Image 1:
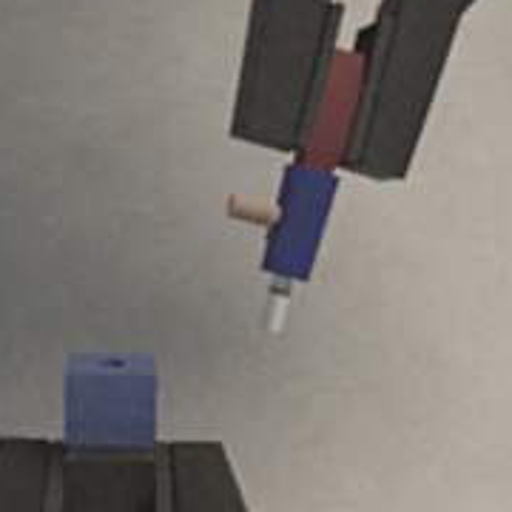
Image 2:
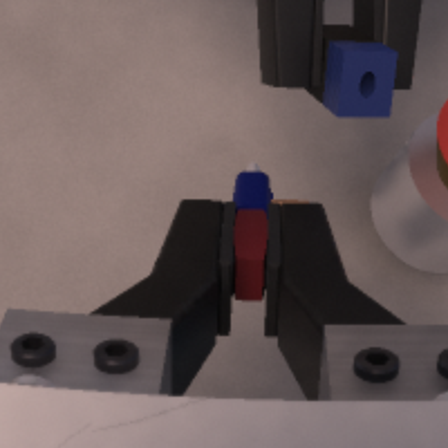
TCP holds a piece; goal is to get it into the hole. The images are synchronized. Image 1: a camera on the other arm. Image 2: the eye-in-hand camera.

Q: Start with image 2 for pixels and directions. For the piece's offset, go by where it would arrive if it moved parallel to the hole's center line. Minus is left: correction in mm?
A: 19 mm
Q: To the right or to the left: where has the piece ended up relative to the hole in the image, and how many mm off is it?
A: To the left, 19 mm
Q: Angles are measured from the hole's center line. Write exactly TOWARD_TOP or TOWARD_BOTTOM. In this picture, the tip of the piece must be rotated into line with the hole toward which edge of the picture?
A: TOWARD_BOTTOM
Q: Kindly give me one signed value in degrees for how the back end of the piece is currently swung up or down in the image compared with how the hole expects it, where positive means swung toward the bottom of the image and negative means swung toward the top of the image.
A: +3.9°
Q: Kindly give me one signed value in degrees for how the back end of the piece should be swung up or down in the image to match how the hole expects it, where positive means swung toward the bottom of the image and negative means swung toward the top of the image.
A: -3.9°
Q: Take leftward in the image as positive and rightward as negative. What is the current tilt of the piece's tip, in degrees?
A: -15.1°
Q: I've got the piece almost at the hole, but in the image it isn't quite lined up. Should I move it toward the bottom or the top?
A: top
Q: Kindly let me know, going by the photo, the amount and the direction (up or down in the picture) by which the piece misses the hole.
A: Down, 13 mm
